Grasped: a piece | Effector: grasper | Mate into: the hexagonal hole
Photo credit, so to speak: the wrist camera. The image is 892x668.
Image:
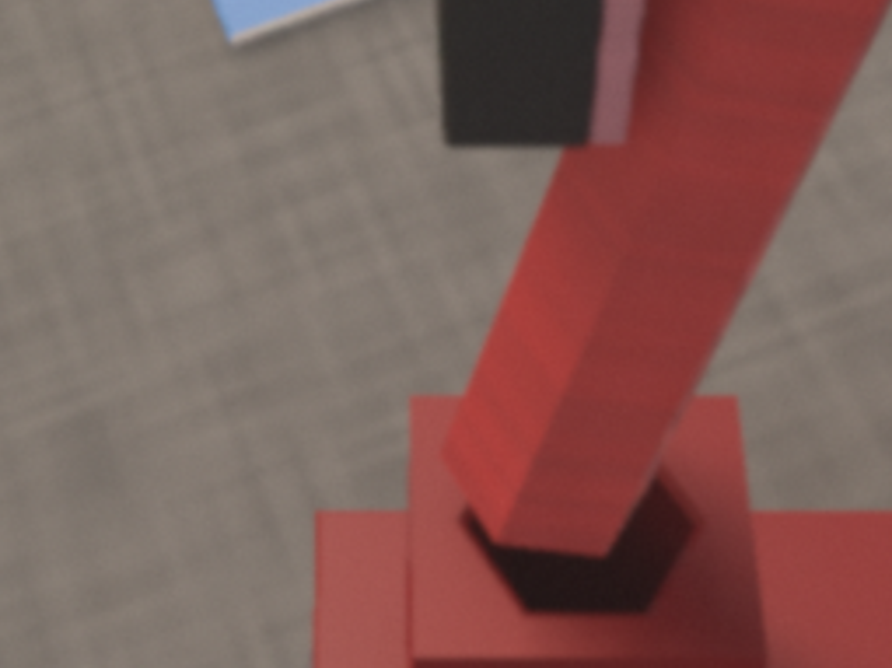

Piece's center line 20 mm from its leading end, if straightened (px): (560, 294)
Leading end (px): (545, 468)
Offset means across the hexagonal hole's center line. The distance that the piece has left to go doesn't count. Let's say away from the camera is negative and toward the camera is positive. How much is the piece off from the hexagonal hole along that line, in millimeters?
-2 mm
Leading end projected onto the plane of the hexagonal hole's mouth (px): (543, 492)
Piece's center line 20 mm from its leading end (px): (624, 294)
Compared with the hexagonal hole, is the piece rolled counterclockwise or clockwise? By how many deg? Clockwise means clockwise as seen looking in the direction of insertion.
0°
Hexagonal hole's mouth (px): (581, 520)
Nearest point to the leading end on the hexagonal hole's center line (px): (584, 497)
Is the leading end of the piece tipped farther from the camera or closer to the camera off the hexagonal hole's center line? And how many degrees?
3° closer
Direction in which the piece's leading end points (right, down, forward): [-0.21, 0.69, 0.69]
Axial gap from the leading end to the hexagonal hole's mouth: 3 mm
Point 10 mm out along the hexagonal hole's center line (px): (590, 439)
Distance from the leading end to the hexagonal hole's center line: 4 mm
